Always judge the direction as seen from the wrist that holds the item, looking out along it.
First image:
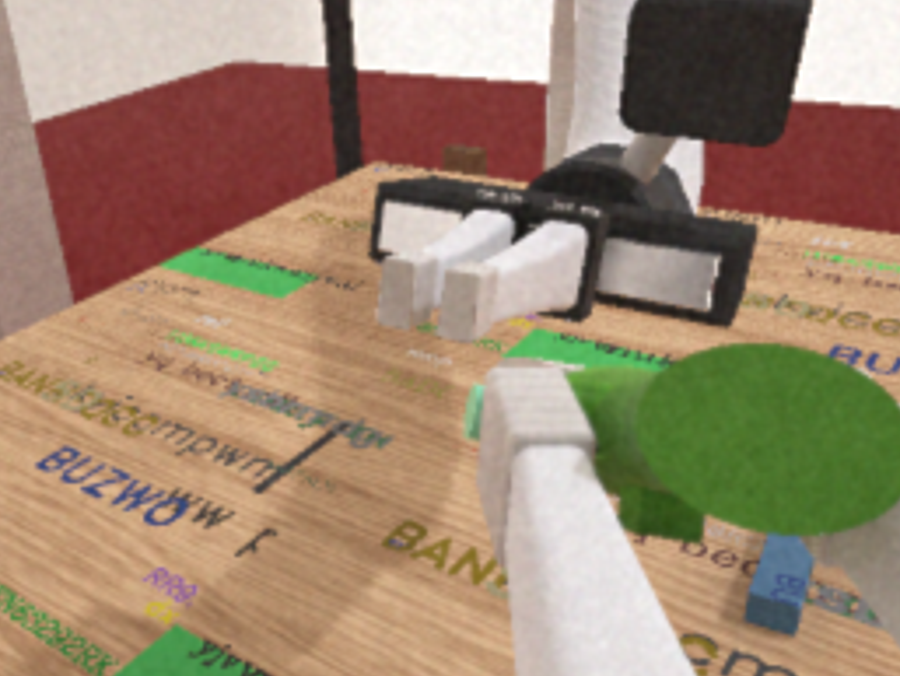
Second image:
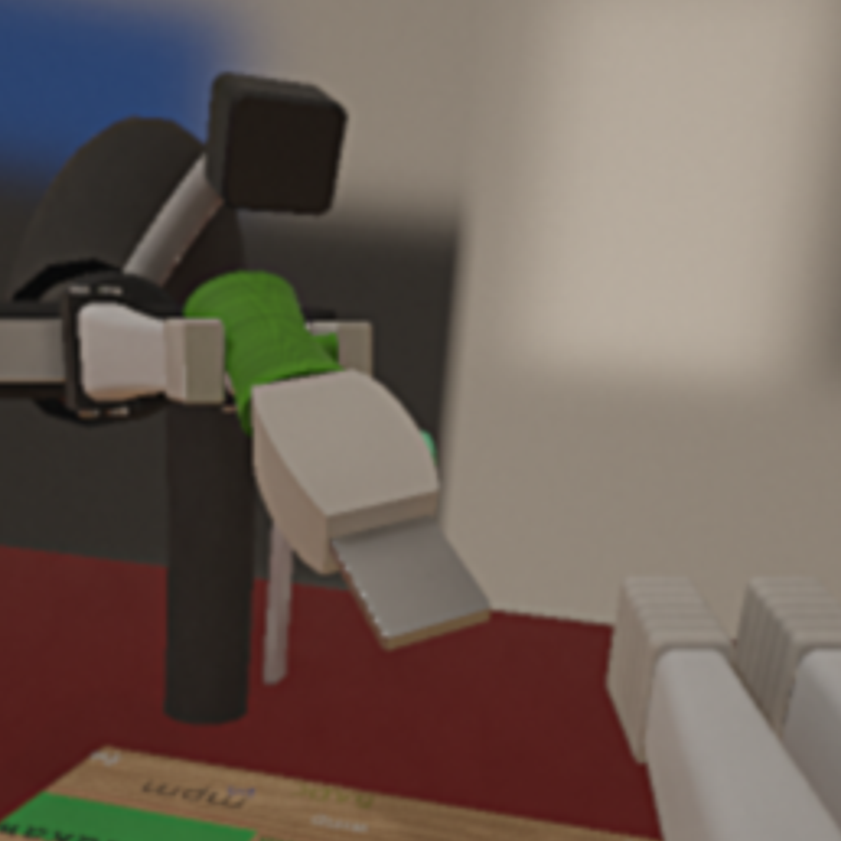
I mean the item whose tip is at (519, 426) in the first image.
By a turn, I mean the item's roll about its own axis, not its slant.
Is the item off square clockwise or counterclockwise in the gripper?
Clockwise

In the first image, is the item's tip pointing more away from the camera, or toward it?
Away
